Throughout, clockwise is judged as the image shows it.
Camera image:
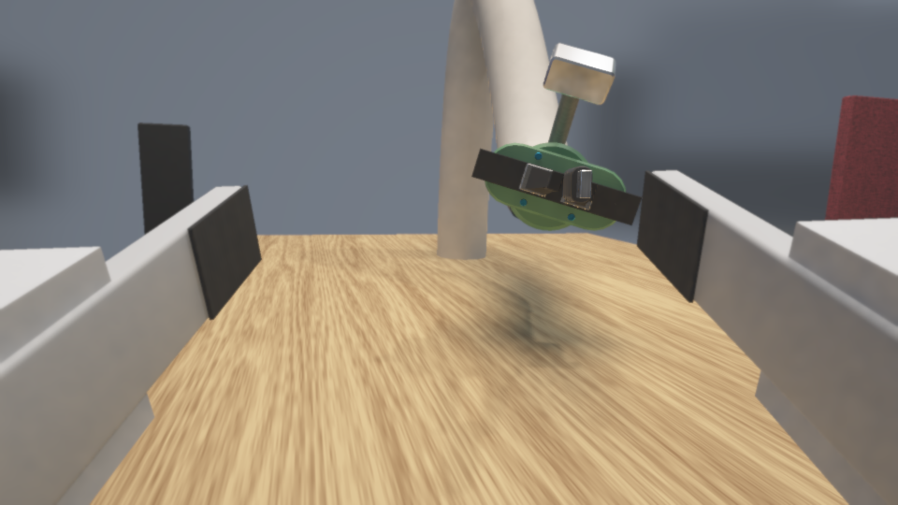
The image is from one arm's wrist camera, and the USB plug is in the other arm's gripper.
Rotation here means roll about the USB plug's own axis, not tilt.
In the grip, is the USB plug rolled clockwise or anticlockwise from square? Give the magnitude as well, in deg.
16° anticlockwise

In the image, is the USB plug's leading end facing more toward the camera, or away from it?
toward
